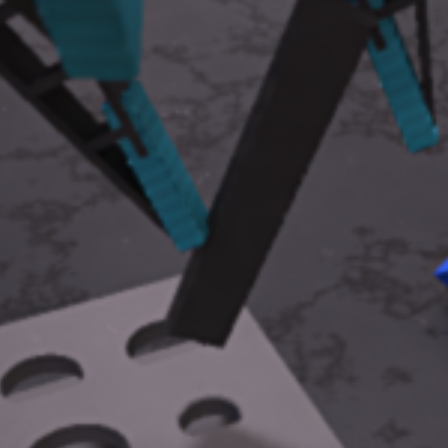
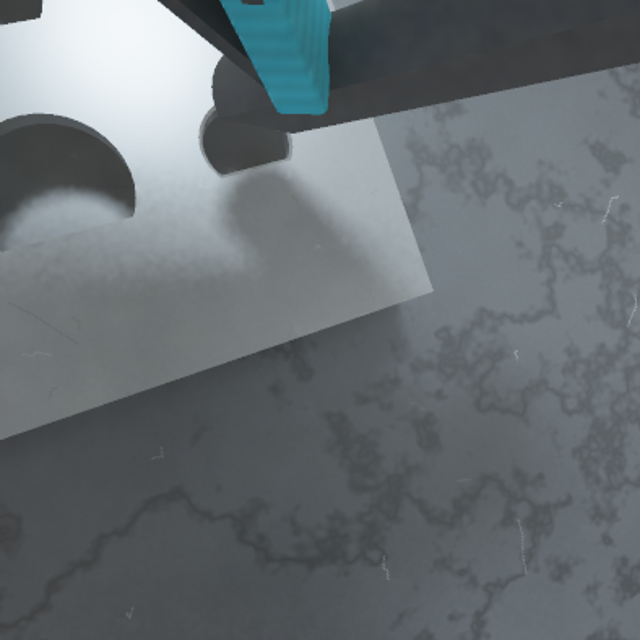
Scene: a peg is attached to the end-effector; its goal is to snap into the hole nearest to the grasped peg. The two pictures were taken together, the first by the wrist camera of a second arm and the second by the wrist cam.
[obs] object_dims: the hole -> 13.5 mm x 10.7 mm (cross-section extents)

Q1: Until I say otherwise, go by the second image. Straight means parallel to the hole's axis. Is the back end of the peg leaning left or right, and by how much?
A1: Right, 26°

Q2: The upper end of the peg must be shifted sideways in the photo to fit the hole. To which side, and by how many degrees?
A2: Left, 26°

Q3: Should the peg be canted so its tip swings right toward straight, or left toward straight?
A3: Right

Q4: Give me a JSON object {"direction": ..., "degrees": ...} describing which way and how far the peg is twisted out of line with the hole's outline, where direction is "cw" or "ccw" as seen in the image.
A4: {"direction": "cw", "degrees": 19}

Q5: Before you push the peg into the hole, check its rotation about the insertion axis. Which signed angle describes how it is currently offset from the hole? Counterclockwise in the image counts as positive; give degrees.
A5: -19°

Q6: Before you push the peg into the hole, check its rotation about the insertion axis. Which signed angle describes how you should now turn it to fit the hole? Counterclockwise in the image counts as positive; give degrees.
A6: +19°
